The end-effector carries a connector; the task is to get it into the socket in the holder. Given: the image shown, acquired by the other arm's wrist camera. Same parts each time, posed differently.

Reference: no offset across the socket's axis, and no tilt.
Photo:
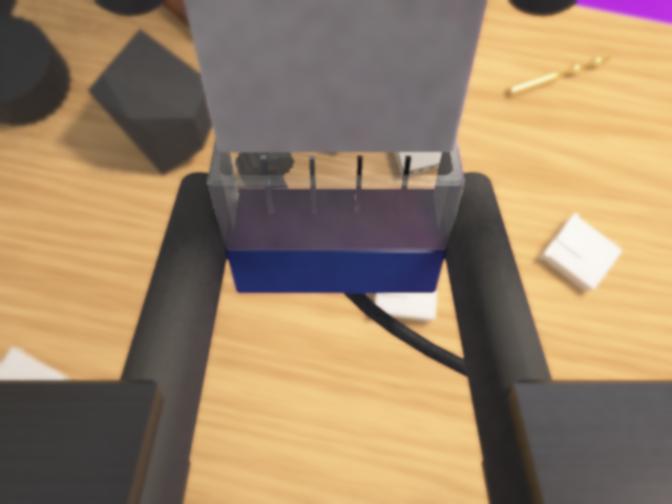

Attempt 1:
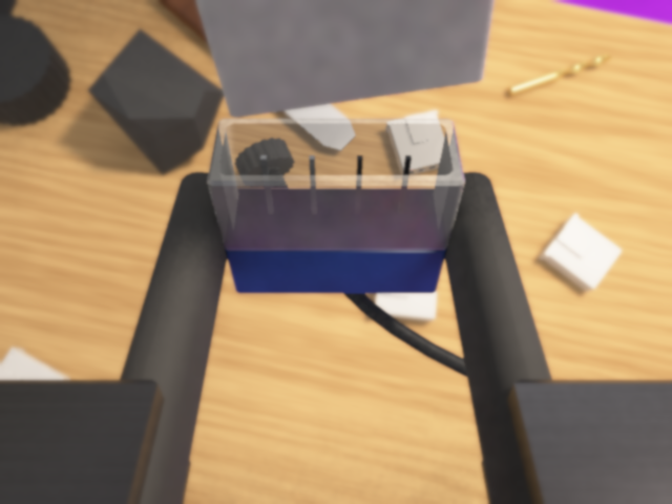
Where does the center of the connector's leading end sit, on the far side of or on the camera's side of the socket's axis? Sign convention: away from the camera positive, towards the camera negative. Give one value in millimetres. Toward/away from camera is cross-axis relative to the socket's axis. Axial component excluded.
+0.8
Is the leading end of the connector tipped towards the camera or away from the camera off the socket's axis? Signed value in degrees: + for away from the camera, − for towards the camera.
0
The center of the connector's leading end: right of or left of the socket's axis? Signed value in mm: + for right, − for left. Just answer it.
+1.7
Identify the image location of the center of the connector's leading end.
(351, 77)

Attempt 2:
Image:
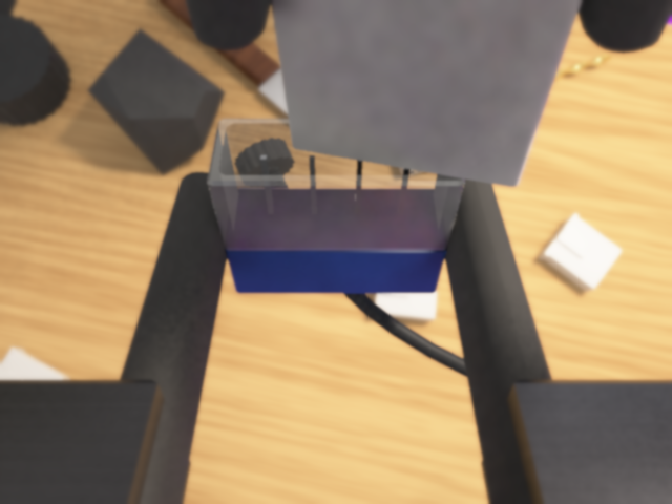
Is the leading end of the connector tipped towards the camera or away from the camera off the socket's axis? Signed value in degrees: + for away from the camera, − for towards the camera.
+3
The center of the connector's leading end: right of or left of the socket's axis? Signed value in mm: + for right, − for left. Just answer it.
+8.6
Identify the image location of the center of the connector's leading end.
(407, 143)

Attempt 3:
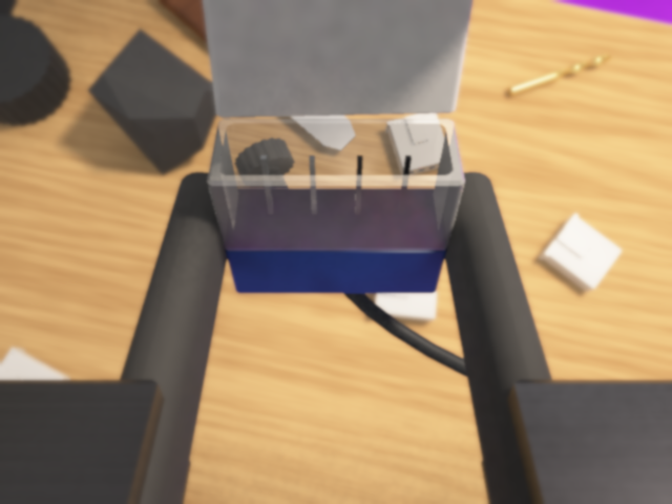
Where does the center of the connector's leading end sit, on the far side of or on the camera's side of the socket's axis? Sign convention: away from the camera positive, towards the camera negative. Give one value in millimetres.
+2.4
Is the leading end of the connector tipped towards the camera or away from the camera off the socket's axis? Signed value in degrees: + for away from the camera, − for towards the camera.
-15
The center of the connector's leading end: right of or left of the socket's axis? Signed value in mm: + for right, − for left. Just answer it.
-0.1
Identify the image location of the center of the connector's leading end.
(335, 100)

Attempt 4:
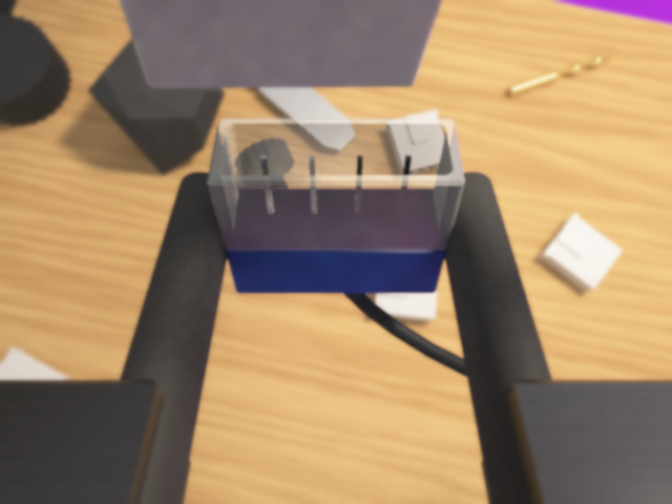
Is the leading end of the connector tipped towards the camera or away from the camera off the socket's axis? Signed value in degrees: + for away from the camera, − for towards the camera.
+15
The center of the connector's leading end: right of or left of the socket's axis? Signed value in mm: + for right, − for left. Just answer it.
-5.5
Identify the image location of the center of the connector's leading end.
(282, 55)

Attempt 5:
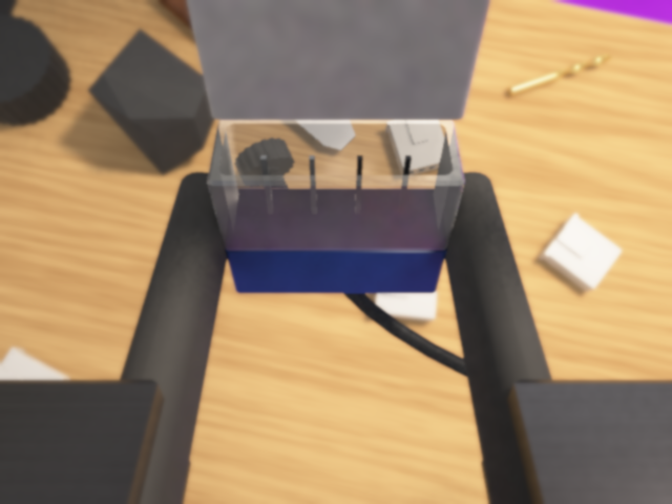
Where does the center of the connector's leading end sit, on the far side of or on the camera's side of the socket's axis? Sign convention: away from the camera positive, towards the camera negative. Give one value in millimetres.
0.0
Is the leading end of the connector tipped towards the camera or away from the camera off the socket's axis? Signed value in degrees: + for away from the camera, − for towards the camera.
0
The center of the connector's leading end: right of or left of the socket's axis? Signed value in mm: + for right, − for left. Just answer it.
+0.2
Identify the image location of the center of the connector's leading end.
(337, 96)

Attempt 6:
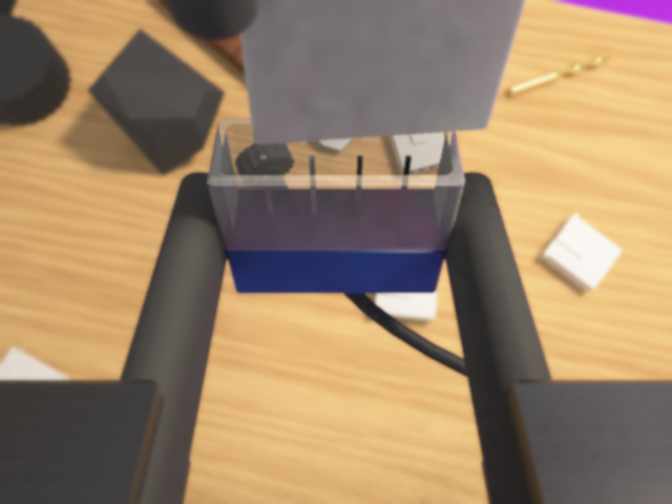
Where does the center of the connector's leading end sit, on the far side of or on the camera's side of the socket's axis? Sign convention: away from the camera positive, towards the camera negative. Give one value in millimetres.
+1.3
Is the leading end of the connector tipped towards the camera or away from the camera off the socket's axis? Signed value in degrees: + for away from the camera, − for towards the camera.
0
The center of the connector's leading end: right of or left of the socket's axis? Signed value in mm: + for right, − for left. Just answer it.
+3.7
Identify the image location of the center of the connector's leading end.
(368, 114)

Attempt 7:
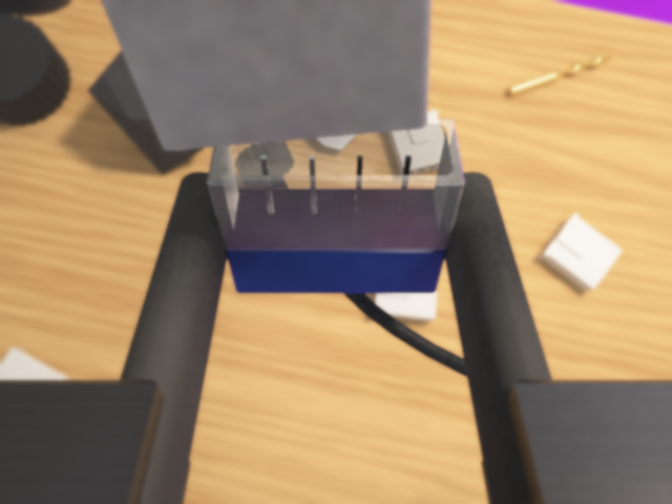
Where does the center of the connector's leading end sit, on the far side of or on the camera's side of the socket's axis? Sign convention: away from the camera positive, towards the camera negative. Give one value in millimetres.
-4.2
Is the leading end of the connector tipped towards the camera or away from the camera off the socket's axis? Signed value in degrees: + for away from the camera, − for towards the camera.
-3
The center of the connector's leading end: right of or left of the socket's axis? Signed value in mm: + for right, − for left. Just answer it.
-4.5
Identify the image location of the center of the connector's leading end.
(294, 116)
